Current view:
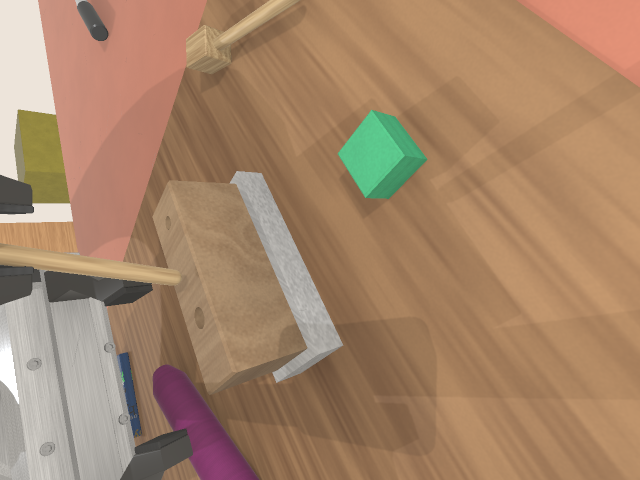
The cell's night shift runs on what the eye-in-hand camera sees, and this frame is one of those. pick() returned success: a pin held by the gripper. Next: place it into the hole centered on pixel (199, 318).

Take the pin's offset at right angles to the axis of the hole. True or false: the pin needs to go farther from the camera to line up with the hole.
False
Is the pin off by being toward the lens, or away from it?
Away from the lens, 2.7 mm.
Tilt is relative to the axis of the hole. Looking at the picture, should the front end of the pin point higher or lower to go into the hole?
higher
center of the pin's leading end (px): x=181, y=278
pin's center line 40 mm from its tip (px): x=13, y=255
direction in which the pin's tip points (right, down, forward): [0.71, 0.20, 0.67]
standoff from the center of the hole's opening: 2.8 mm
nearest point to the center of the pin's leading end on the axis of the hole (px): x=190, y=320
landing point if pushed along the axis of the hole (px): x=190, y=277
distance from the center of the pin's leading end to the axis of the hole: 12.8 mm
